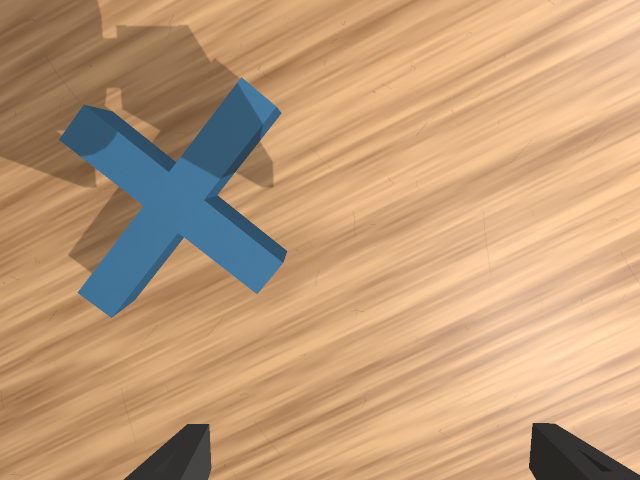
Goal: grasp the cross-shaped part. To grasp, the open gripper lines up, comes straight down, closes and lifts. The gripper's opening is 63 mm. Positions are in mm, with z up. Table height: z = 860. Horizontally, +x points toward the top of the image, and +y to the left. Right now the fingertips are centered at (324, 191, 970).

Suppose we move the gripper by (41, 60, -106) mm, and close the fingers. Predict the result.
It's held firmly, and lifts cleanly.

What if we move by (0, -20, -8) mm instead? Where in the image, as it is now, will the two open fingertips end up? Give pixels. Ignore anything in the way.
(312, 424) and (608, 424)

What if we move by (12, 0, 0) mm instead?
(207, 389) and (535, 389)
